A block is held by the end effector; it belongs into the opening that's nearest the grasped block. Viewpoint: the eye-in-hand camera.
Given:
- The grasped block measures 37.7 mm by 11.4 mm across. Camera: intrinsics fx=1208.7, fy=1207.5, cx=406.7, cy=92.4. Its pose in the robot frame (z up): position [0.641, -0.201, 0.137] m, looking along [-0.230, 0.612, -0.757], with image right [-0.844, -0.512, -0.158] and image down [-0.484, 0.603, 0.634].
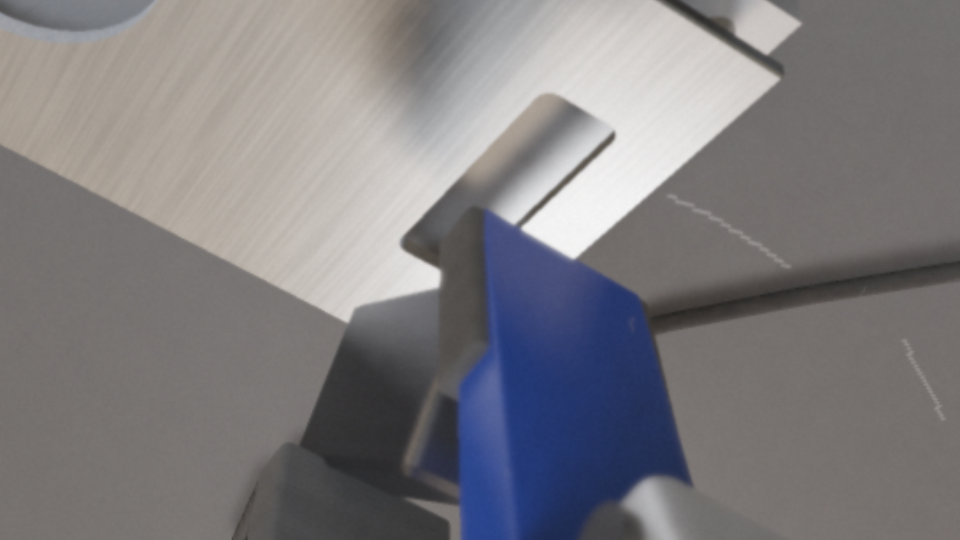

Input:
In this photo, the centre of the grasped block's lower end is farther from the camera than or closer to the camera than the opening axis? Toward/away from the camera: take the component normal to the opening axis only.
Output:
closer
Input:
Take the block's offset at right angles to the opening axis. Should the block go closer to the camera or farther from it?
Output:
Farther
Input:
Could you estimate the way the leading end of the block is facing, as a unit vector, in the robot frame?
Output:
[0.03, -0.46, -0.89]
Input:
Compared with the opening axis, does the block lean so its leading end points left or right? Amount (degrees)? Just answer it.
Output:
right, 10.8 deg
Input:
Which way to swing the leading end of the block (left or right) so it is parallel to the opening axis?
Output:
left
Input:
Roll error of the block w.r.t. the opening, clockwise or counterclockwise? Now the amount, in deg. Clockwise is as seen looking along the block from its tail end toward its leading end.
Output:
0.0 deg
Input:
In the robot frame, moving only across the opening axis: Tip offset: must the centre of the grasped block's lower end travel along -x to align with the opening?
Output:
yes
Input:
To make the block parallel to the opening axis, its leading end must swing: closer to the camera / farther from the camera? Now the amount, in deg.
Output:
farther, 25.5 deg
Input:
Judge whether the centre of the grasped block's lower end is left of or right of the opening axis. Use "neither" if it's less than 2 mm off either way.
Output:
left
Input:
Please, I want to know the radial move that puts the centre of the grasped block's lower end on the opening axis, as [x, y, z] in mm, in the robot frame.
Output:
[-5.5, 0.4, 0.0]
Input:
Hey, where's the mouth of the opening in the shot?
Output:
(501, 192)
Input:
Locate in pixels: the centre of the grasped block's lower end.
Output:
(446, 308)
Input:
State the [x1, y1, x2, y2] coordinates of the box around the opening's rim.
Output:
[393, 86, 624, 283]
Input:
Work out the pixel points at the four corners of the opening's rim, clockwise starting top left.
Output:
(545, 86), (624, 133), (463, 283), (393, 245)
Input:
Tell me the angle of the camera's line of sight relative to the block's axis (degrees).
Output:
76.3 deg
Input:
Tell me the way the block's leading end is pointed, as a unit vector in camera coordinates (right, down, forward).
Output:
[0.35, -0.85, 0.38]
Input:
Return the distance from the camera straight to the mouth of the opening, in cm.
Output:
16.9 cm
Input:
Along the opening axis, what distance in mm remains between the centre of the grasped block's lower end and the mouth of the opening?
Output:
24.3 mm
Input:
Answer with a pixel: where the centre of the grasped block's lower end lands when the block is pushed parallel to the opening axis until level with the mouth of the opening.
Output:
(470, 172)
